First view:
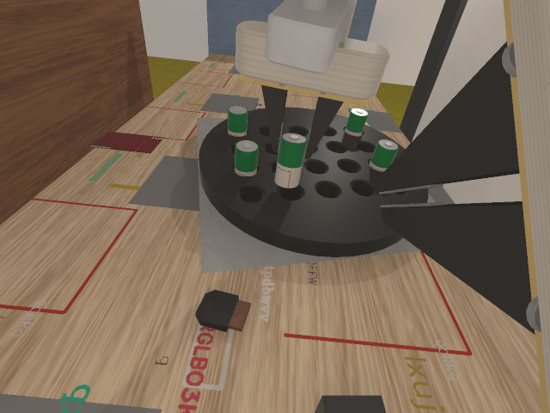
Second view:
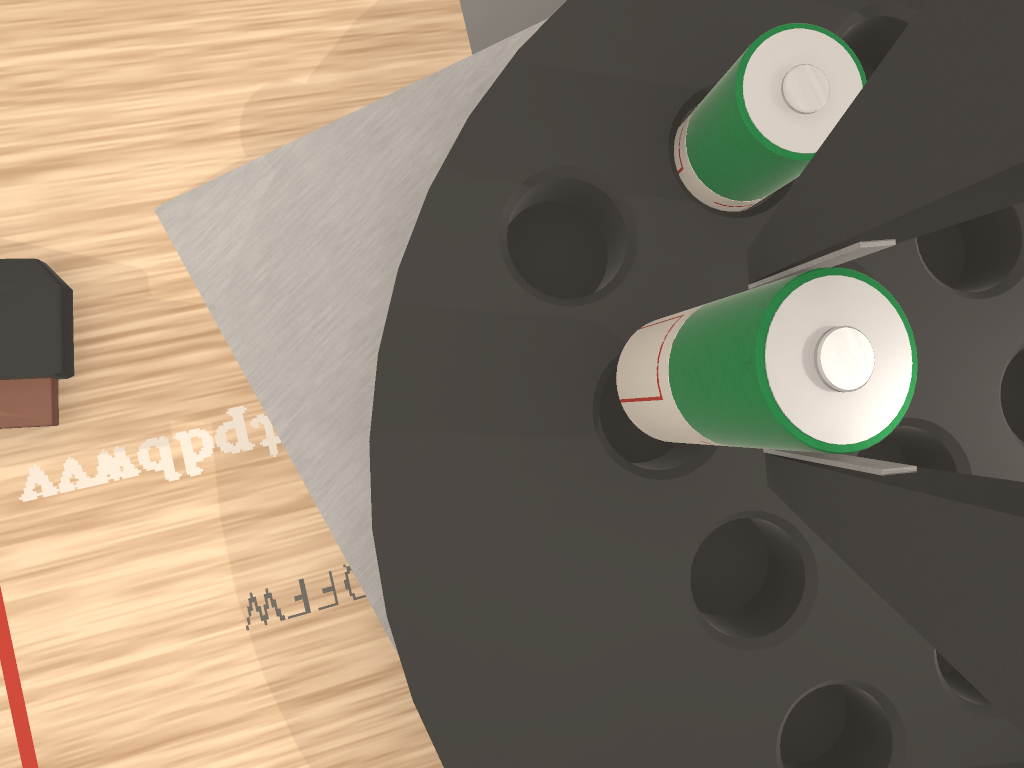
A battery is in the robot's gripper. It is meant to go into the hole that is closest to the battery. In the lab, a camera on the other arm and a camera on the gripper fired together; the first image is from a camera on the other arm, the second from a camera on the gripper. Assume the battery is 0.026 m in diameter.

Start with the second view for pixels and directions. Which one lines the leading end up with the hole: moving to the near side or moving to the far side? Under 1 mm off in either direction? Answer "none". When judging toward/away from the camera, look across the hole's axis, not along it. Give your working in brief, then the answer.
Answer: The second view: leading end at (674, 379), hole at (661, 409)
The first view: leading end at (286, 182), hole at (290, 190)
Let g be the gap along the axis, d the offset away from the second view's camera, and s the offset downward in the second view
s ≈ -6.3 mm
In the second view it looks 2.4 mm out along the axis: 0.31 g + 0.95 d + 0.06 s = 2.4
In the first view it looks 8.4 mm out along the axis: 0.78 g + 0.62 d - 0.06 s = 8.4
Solving: g = 10.7 mm, d = -0.6 mm
Answer: none
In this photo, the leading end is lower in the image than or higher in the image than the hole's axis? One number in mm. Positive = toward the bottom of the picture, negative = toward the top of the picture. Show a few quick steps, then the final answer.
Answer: Leading end at (674, 379), hole at (661, 409)
Gap along the axis ≈ 10.8 mm
Pushed straight in, it lands at (657, 381)
Its miss has a component of 28.2 px toward the top of the picture
Scale that way ≈ 4.47 px/mm
Offset = 28.2 / 4.47 = 6.3 mm
Answer: -6.3
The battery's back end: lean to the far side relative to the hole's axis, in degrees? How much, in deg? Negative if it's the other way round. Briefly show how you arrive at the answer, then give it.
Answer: Leading end at (674, 379)
50 mm back along its center line: (841, 359)
If it were straight, that would be at (798, 367)
The difference has a component of 45.0 px to the far side
At about 6.92 px/mm, that's 45.0 / 6.92 = 6.5 mm
Its back end leans asin(6.5 / 50) = 7° that way, so its leading end points to the near side
Answer: 7
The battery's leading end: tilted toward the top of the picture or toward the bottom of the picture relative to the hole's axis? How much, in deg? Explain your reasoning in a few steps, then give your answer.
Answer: Leading end at (674, 379)
50 mm back along its center line: (841, 359)
If it were straight, that would be at (798, 367)
The difference has a component of 6.8 px toward the top of the picture
At about 7.3 px/mm, that's 6.8 / 7.3 = 0.9 mm
Its back end leans asin(0.9 / 50) = 1° that way, so its leading end points toward the bottom of the picture
Answer: Down, 1 degree
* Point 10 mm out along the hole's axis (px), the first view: (292, 183)
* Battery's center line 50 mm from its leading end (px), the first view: (294, 137)
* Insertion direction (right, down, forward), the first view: [-0.11, 0.73, 0.67]
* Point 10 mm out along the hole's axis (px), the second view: (676, 409)
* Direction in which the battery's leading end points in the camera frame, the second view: [-0.23, 0.05, 0.97]
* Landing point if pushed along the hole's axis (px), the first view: (285, 189)
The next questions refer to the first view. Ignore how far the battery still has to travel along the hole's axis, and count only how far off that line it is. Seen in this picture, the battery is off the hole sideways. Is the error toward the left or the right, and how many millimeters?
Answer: Toward the left, 6.3 mm
